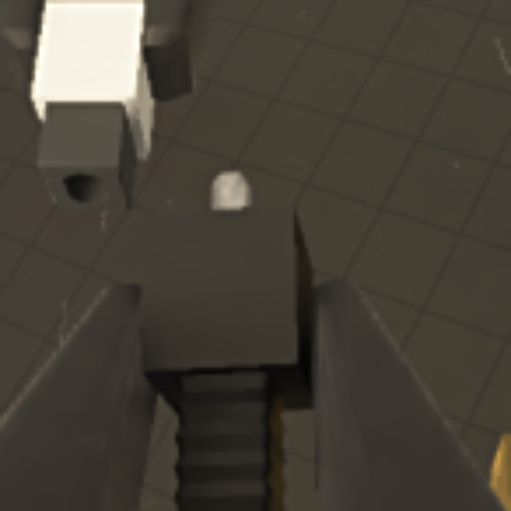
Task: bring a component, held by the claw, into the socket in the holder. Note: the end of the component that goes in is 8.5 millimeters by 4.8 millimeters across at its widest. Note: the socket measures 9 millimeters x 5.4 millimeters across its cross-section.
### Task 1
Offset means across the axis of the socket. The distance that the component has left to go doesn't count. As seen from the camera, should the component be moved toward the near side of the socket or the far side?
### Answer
far
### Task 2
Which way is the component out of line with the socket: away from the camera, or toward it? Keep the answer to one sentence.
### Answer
It is out of line toward the camera.
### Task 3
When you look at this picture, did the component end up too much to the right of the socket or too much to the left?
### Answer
right
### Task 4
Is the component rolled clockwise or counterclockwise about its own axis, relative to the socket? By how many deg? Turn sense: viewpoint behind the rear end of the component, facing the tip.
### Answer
Counterclockwise, 8°
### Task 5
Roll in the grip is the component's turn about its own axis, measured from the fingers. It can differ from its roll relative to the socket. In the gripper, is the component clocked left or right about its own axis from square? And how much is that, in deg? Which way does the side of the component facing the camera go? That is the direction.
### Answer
Left, 8°
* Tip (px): (233, 184)
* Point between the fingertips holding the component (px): (233, 341)
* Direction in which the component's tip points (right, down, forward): [0.00, -0.90, 0.43]
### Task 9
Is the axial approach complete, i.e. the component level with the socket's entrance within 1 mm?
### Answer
Yes
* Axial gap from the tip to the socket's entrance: 0.2 mm
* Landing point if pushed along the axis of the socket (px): (233, 182)
